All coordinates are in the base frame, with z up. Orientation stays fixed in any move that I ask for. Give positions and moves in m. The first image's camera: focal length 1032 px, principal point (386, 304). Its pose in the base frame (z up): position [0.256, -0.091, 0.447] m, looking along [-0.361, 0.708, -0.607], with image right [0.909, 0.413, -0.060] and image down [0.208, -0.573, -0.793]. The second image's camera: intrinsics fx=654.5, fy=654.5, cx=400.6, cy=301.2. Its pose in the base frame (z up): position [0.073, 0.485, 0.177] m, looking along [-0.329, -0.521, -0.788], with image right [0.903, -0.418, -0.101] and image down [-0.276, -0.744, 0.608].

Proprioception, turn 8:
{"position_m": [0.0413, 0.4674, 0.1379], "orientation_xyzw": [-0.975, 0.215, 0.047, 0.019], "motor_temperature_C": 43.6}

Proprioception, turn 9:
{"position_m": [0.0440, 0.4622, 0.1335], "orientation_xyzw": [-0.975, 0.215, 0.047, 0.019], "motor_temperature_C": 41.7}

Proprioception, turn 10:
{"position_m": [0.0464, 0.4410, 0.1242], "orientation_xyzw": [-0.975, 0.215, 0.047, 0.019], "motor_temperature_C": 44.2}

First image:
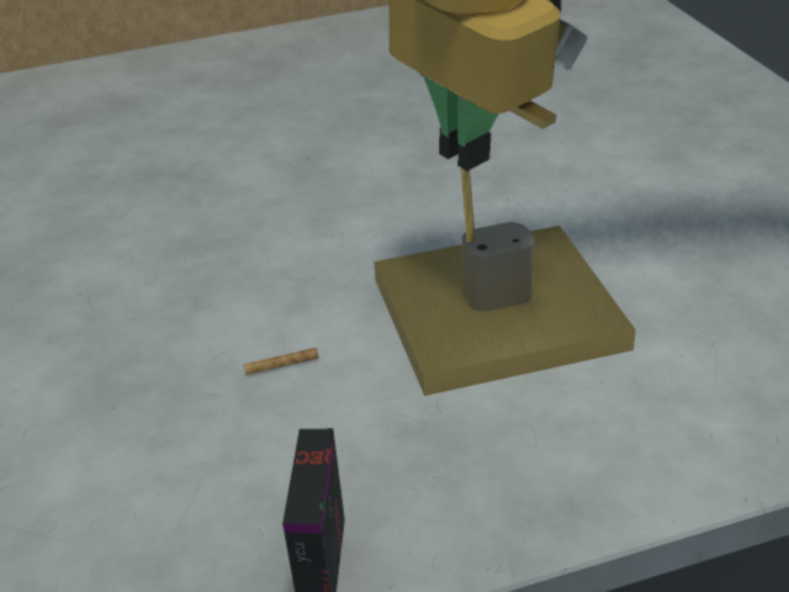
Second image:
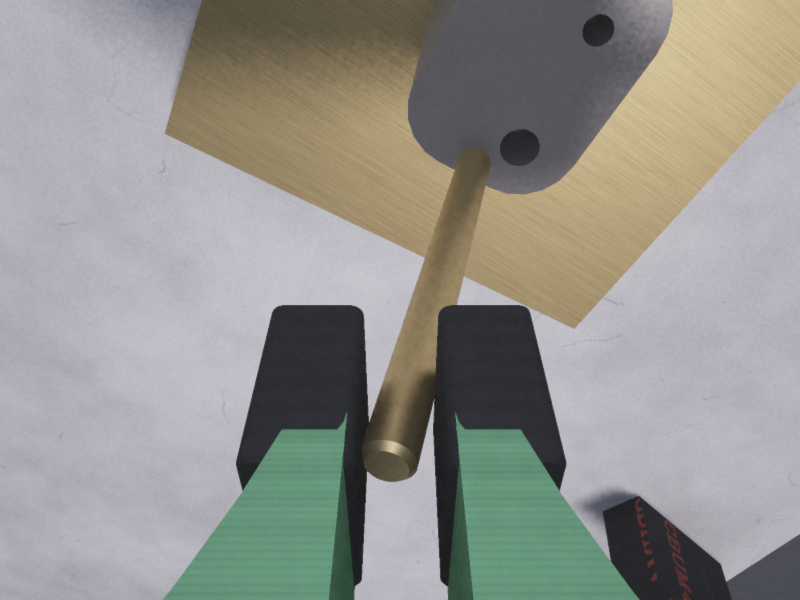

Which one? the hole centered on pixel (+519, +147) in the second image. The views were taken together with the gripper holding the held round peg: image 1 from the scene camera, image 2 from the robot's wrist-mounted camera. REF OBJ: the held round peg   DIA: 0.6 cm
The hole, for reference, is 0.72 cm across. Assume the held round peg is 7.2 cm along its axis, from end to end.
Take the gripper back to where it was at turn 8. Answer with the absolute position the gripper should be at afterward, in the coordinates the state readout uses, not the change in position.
[0.0413, 0.4674, 0.1379]
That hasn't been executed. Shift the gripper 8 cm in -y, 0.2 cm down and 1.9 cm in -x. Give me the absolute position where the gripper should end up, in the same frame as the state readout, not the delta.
[0.0274, 0.3610, 0.1222]
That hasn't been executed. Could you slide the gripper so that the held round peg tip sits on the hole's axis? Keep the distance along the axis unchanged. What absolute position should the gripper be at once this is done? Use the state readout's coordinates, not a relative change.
[0.0546, 0.4395, 0.1242]
